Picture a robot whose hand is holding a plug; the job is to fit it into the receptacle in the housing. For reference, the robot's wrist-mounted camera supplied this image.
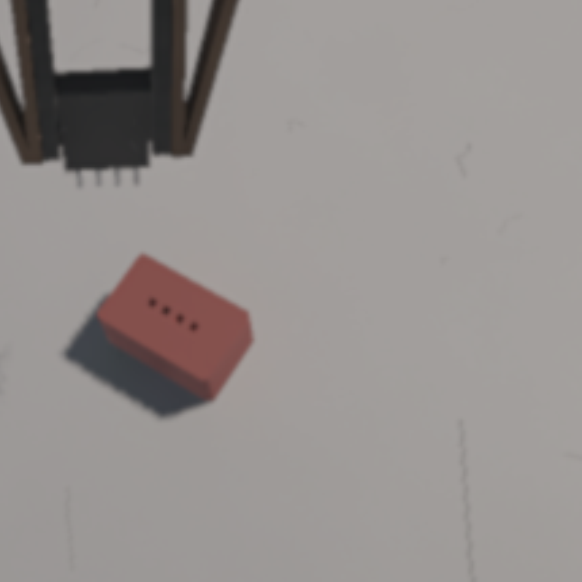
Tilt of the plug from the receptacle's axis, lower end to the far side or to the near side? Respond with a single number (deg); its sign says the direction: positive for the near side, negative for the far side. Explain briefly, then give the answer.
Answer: Lower end at (108,184)
20 mm back along its center line: (104,103)
If it were straight, that would be at (79,102)
The difference has a component of 8.0 px to the near side
At about 6.72 px/mm, that's 8.0 / 6.72 = 1.2 mm
Its back end leans asin(1.2 / 20) = 3° that way, so its lower end points to the far side
Final answer: -3

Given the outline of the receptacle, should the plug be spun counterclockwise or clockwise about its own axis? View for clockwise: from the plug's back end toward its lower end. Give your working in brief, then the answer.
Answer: Across its lower end, its midline runs from (77,185) to (138,182)
Matched to the receptacle, that would run from (83,169) to (133,199)
So it's rolled about 38° counterclockwise
Final answer: clockwise

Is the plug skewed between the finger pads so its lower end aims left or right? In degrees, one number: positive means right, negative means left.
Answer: 0

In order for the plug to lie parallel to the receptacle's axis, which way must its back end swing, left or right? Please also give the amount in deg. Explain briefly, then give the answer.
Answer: Lower end at (108,184)
20 mm back along its center line: (104,103)
If it were straight, that would be at (79,102)
The difference has a component of 23.3 px right
At about 8.28 px/mm, that's 23.3 / 8.28 = 2.8 mm
Its back end leans asin(2.8 / 20) = 8° that way, so its lower end points left
Final answer: left, 8 degrees

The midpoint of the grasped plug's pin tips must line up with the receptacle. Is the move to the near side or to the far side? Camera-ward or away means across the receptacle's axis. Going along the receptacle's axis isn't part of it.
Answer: near side

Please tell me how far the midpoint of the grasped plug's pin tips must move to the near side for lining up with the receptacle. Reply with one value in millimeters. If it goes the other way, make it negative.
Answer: 8.6
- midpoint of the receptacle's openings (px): (172,314)
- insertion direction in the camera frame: [0.20, 0.50, 0.84]
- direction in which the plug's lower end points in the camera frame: [0.05, 0.49, 0.87]
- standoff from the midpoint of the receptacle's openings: 27.8 mm
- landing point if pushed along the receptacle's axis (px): (139,272)
